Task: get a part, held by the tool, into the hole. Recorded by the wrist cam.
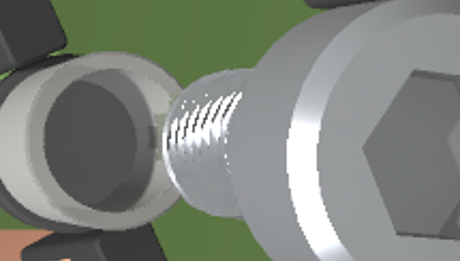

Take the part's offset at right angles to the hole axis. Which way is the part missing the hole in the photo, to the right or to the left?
It's missing it to the right.
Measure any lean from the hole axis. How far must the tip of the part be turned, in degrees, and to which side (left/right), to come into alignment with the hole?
2.2 degrees, right
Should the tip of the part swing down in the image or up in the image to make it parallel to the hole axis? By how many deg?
down, 2.0 degrees
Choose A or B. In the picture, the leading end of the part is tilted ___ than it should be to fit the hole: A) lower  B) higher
B
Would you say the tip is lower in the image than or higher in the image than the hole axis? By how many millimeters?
lower, 0.6 mm
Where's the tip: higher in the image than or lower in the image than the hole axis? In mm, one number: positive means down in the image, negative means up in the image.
0.6
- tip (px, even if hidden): (229, 143)
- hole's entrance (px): (115, 140)
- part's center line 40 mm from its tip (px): (397, 153)
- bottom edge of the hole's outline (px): (115, 212)
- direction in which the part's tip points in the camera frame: [-0.42, -0.04, 0.91]
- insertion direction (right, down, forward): [-0.39, 0.00, 0.92]
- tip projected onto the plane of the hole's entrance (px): (173, 145)
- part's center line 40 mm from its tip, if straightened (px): (380, 135)
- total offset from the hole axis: 7.1 mm
